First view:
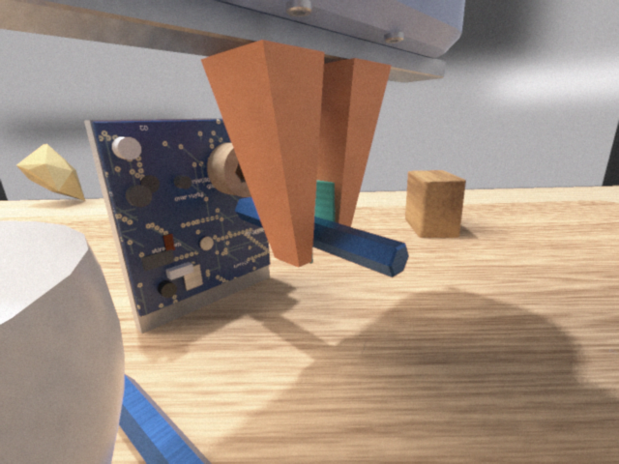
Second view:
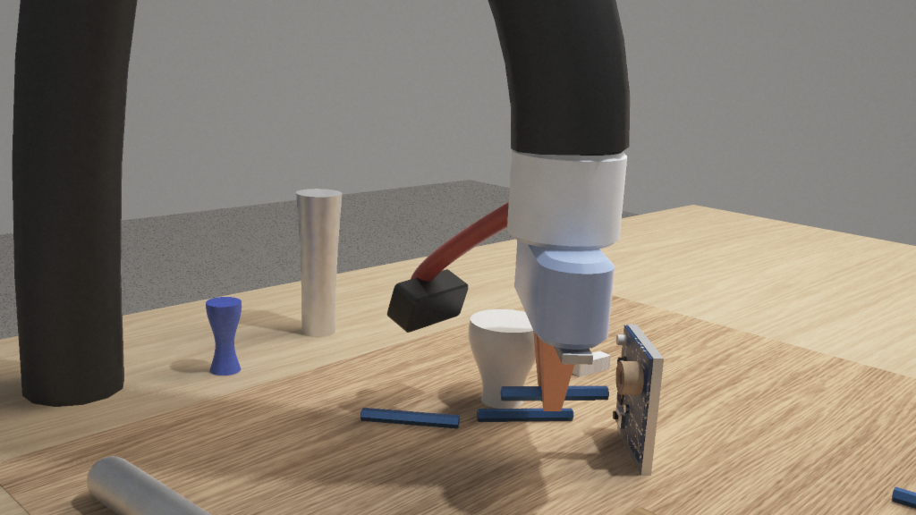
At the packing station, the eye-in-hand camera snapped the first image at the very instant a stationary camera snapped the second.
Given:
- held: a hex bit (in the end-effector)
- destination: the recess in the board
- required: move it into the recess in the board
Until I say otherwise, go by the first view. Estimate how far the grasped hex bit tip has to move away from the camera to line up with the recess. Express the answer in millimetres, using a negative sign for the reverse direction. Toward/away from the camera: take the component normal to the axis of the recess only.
2.2

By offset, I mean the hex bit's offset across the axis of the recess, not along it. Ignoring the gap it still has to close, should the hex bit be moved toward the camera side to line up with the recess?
No

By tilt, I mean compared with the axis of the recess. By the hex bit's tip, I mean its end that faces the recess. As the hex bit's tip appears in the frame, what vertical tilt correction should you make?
Tip tilted down

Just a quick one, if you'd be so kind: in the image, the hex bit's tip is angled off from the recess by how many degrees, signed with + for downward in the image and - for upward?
-3°

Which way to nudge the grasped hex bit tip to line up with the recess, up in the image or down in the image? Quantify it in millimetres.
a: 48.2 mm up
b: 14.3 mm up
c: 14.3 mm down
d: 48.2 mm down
b

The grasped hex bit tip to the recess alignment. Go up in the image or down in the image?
up

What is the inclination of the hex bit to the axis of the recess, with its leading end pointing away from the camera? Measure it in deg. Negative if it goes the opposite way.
1

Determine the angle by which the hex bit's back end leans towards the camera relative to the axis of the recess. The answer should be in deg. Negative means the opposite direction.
1
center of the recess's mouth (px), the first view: (247, 170)
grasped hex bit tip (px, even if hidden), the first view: (244, 208)
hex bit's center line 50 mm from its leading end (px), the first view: (345, 242)
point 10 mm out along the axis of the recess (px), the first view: (263, 172)
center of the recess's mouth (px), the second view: (619, 377)
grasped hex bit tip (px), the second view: (607, 392)
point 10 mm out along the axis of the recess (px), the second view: (604, 377)
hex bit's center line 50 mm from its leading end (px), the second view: (528, 393)
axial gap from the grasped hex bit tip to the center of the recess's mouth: 4.9 mm
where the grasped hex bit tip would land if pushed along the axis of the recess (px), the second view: (615, 393)
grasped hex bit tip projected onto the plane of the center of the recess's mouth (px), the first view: (237, 206)
